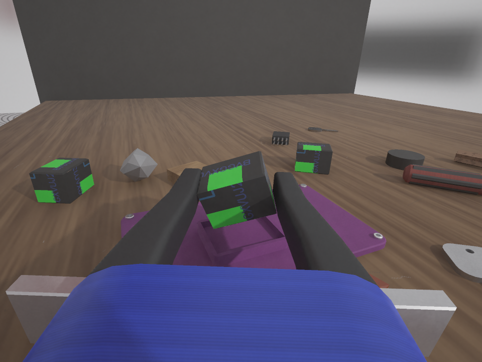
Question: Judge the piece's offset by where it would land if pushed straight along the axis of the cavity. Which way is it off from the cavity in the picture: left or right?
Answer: Right

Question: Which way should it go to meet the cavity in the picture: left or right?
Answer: Left

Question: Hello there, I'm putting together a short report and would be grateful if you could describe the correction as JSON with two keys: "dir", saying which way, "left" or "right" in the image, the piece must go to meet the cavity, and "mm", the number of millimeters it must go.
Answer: {"dir": "left", "mm": 1.5}

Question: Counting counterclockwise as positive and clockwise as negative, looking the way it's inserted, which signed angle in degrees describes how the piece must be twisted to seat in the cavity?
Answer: 24°

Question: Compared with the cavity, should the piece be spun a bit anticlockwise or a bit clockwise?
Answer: anticlockwise

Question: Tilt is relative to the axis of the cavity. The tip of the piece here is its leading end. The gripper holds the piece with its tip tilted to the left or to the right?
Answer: The tip is tilted to the right.

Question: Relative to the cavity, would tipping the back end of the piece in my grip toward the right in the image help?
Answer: Yes

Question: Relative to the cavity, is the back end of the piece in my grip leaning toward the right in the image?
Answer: No

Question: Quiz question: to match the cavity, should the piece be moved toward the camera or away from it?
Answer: Away from it

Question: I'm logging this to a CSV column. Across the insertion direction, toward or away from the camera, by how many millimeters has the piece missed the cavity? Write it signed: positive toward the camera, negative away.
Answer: 3.4

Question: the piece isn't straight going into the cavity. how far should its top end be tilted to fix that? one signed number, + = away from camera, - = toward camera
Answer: +9°
